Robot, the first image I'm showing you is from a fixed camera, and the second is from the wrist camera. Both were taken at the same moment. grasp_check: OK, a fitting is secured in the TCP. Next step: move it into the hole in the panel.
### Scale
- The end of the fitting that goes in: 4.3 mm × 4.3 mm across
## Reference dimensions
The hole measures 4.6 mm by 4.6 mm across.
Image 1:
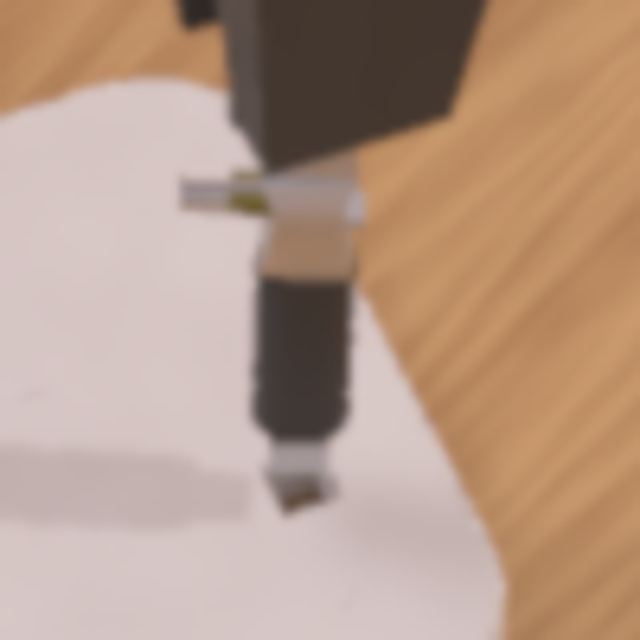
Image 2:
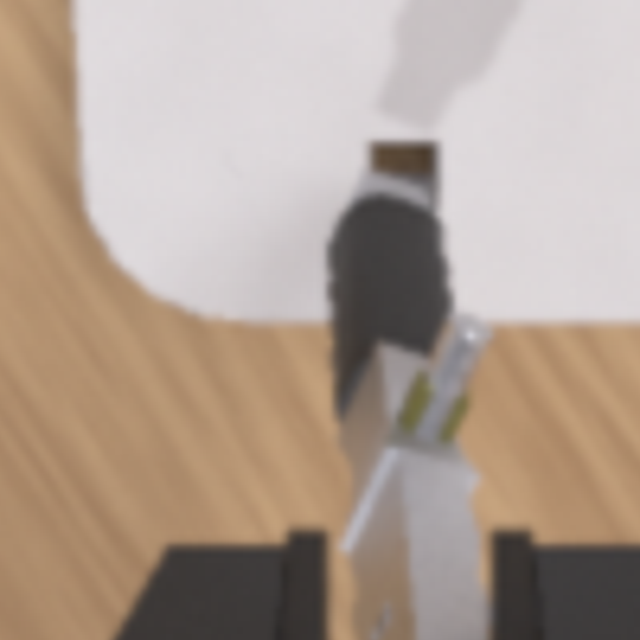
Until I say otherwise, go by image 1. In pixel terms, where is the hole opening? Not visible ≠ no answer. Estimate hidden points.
(300, 481)
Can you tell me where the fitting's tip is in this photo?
(298, 452)
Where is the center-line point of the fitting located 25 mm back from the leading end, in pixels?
(307, 218)
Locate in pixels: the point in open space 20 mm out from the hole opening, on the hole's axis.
(299, 313)
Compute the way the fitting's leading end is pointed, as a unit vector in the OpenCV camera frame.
[0.01, 0.74, 0.67]
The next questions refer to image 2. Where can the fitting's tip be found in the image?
(381, 205)
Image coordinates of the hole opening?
(402, 176)
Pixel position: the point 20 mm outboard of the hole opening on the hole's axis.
(401, 331)
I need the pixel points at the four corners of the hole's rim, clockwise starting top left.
(367, 143), (437, 143), (437, 208), (367, 208)
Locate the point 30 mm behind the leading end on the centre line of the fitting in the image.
(408, 499)
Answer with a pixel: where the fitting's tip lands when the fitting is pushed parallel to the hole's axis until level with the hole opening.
(382, 166)
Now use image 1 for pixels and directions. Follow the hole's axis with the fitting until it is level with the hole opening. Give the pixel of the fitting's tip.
(299, 498)
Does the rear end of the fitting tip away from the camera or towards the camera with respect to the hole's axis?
Away
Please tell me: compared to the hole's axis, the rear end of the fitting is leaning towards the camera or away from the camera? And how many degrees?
Away, 4 degrees
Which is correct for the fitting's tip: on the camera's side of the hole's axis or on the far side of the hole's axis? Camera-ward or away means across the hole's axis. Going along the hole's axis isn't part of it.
Camera's side
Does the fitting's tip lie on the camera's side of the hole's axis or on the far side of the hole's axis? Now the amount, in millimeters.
Camera's side, 1.5 mm
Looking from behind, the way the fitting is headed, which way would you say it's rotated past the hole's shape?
Clockwise.
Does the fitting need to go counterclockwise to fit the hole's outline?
Yes
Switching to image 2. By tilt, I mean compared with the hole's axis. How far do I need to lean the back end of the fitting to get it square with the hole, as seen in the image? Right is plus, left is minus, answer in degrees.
-3°
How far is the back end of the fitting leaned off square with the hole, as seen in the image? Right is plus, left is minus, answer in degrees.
3°
